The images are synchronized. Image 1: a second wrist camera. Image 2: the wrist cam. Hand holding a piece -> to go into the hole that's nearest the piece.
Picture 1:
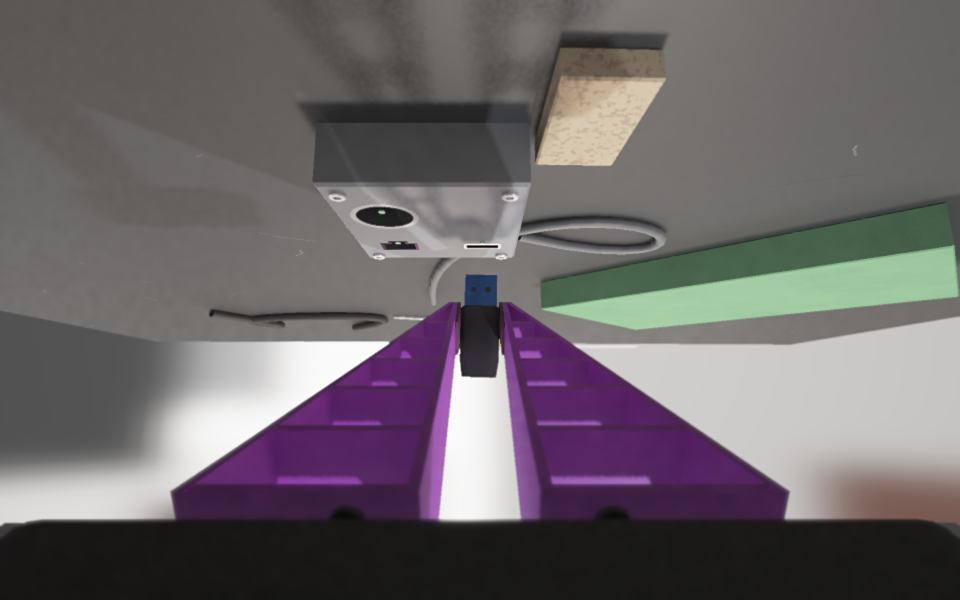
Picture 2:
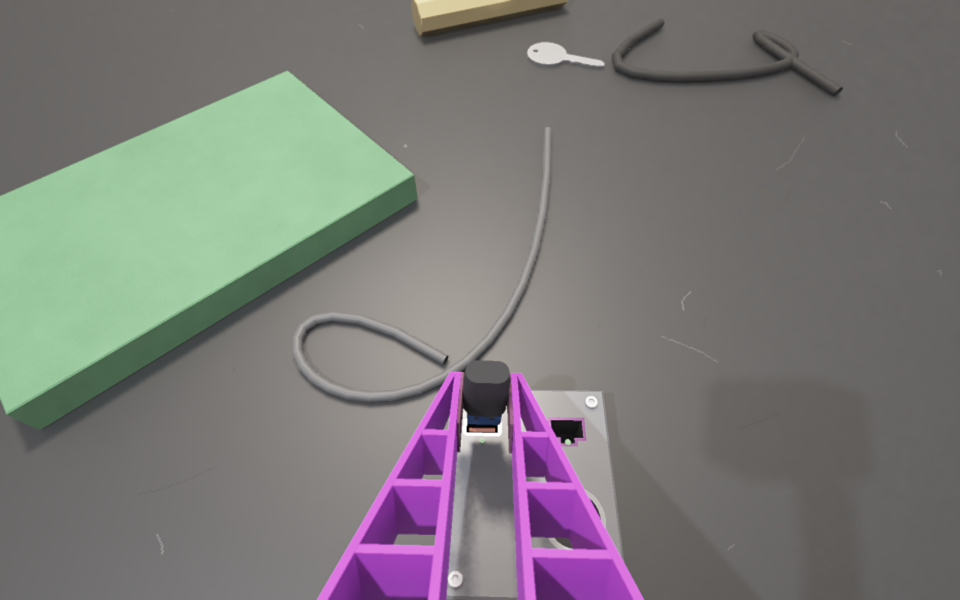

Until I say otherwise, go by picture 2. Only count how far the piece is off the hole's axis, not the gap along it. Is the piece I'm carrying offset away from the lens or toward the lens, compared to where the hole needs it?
It's offset toward the lens.
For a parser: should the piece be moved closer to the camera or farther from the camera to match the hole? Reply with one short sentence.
It should be moved farther from the camera.
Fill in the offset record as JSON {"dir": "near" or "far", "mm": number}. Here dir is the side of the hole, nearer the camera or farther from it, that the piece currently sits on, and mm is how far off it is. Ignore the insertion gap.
{"dir": "near", "mm": 1}
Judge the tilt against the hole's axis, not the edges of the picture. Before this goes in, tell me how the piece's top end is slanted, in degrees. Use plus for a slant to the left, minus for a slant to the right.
-2°
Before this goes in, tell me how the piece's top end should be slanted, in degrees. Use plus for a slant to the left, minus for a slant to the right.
+2°
